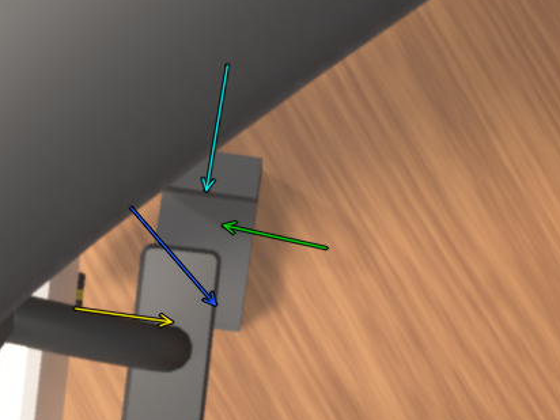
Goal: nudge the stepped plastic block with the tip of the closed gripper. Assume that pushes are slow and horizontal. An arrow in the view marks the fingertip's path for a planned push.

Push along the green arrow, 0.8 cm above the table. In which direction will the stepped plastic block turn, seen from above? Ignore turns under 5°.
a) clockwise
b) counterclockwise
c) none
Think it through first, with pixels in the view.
The push goes from (326, 248) to (224, 225).
In the view, it goes mostly left.
The center of mass is at (206, 221).
The push's line passes through the center of mass.
Pushing left, through the center of mass, slides it with almost no turn.
Answer: c
